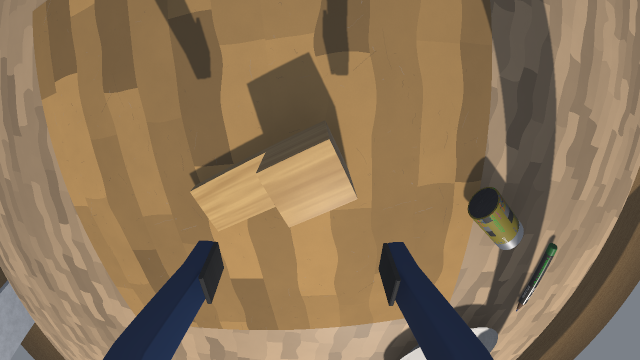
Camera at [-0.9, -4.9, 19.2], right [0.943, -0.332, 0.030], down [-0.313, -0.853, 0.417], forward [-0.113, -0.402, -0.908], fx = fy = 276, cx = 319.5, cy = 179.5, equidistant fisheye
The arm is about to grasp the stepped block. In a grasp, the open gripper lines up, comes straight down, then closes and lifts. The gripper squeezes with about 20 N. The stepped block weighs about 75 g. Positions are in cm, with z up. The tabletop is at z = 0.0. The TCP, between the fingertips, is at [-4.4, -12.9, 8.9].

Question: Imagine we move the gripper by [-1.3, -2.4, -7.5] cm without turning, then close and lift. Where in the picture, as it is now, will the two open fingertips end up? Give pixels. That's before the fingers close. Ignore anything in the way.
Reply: [248, 219] and [350, 220]

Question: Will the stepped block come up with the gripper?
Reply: No.
